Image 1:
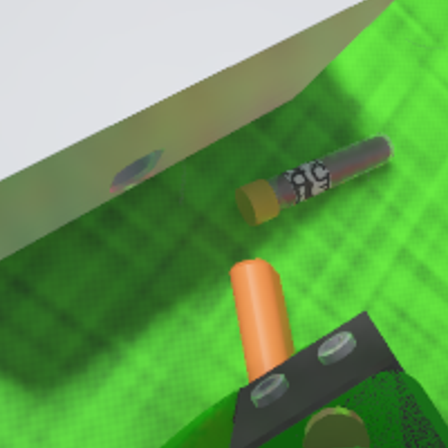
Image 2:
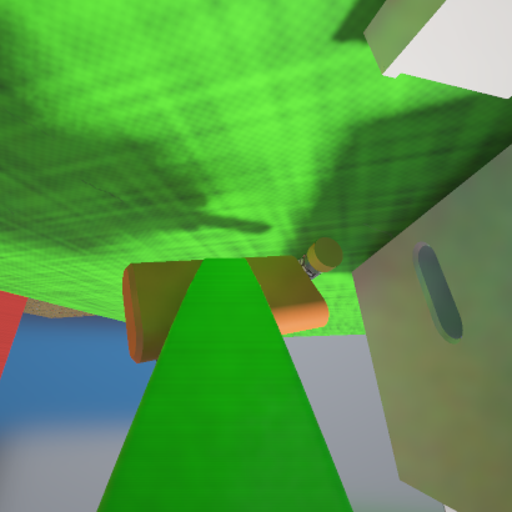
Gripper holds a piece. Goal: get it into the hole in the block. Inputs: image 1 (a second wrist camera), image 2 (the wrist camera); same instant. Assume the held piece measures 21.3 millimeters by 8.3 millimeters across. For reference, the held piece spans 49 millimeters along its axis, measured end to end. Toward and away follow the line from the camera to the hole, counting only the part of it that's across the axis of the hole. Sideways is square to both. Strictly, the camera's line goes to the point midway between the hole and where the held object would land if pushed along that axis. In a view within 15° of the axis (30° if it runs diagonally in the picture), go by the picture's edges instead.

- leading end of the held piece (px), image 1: (255, 269)
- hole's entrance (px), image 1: (135, 172)
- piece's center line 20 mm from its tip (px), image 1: (272, 363)
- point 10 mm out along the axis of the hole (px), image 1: (163, 215)
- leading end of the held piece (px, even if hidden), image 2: (306, 288)
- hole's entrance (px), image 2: (434, 288)
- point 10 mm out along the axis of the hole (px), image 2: (395, 288)
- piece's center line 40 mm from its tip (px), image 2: (171, 303)
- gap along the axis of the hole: 29.6 mm
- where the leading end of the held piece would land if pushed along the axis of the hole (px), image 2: (409, 288)
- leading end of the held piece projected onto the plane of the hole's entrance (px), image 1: (180, 150)
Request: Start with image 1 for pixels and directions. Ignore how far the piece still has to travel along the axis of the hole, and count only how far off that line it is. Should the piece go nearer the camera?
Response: Yes
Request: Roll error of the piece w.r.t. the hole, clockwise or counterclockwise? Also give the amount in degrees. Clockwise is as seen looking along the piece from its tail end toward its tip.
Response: counterclockwise, 25°
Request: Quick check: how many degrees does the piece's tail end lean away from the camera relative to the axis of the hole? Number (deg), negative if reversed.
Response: -18
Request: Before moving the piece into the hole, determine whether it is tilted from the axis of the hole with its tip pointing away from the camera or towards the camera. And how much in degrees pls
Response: away, 18°
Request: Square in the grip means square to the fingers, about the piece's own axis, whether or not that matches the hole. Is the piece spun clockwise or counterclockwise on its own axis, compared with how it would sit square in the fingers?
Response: clockwise
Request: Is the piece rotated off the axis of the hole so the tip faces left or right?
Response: right
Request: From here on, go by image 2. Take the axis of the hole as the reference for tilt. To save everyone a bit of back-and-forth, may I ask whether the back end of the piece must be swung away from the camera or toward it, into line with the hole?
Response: Away
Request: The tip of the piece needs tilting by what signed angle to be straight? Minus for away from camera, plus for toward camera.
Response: +28°
